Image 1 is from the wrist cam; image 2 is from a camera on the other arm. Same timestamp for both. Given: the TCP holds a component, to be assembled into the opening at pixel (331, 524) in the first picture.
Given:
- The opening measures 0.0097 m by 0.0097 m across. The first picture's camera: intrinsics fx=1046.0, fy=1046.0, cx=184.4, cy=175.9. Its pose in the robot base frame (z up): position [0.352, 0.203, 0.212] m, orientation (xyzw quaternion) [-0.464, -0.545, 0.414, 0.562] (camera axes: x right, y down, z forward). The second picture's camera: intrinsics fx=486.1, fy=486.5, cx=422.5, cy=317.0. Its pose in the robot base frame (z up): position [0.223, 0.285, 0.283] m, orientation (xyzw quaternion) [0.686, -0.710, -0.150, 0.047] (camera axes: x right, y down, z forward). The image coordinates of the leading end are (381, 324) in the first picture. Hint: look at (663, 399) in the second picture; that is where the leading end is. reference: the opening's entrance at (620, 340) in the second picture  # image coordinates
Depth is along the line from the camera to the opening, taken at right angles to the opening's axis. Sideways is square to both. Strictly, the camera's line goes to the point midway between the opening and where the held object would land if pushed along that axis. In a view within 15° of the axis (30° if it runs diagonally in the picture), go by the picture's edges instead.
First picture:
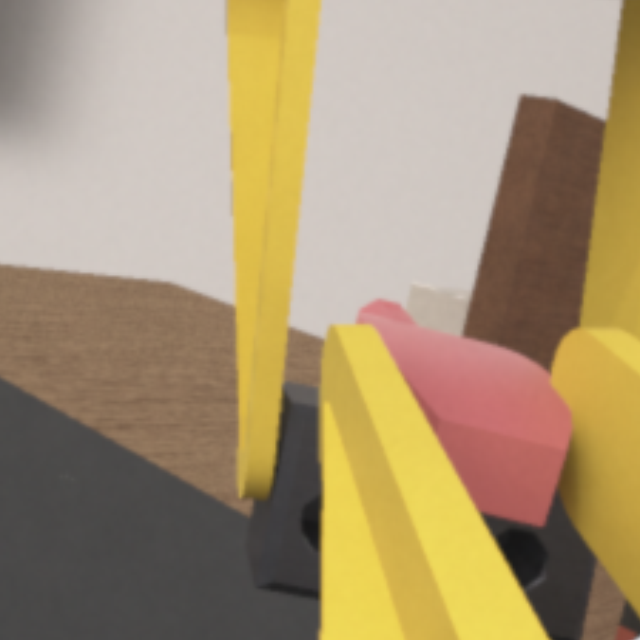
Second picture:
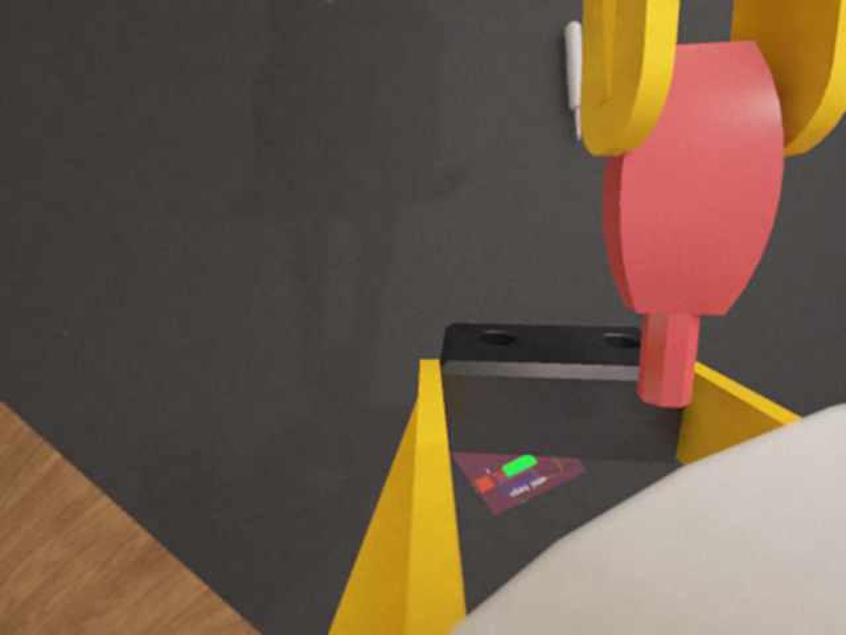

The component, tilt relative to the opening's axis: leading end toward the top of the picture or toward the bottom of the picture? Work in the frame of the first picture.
up

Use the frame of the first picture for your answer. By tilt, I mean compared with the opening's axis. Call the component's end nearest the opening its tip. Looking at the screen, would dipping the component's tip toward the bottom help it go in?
Yes

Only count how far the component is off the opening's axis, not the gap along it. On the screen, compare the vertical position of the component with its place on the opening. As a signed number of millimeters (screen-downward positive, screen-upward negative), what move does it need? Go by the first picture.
+33.8 mm

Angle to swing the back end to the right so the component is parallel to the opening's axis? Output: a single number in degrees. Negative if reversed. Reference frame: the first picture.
1.0
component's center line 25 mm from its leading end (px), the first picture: (414, 370)
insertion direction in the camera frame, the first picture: [-0.03, 0.01, 1.00]
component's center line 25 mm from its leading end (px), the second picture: (675, 270)
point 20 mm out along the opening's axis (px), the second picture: (630, 266)
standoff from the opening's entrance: 1.5 mm
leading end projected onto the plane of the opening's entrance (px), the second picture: (662, 405)
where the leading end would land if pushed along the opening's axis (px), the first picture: (379, 323)
